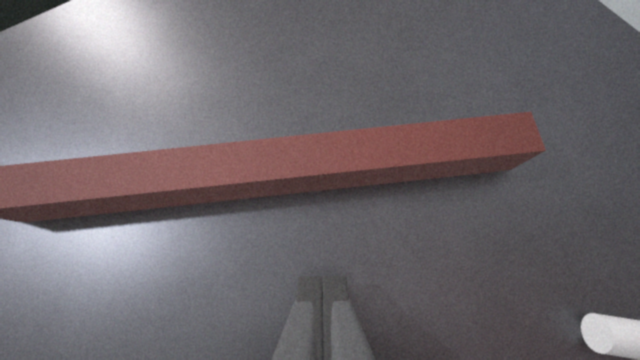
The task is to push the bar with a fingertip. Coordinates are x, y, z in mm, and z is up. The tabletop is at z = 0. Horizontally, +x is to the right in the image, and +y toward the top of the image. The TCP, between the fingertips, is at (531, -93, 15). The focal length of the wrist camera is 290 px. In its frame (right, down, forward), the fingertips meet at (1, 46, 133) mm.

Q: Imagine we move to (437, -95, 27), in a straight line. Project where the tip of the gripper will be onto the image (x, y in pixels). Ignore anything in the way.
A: (97, 285)

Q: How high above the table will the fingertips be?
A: 27 mm

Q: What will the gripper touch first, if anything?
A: Nothing
